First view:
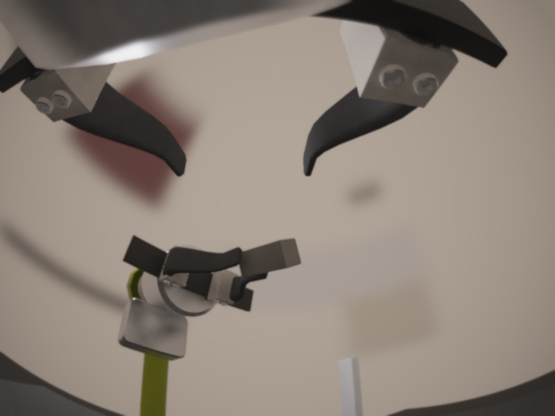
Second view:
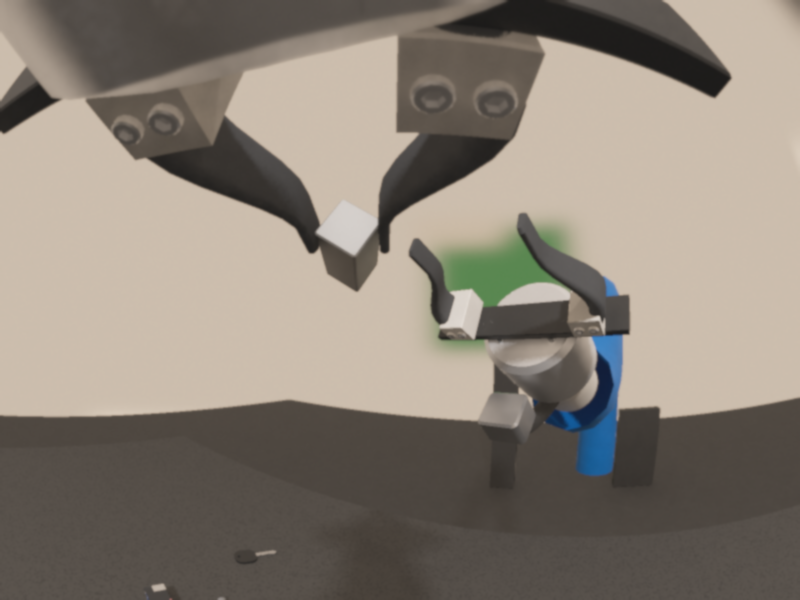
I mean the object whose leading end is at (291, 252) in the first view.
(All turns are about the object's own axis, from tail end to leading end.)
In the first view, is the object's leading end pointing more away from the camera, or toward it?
Toward
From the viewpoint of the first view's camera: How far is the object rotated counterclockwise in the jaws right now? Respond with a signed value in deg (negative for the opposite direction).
31.1
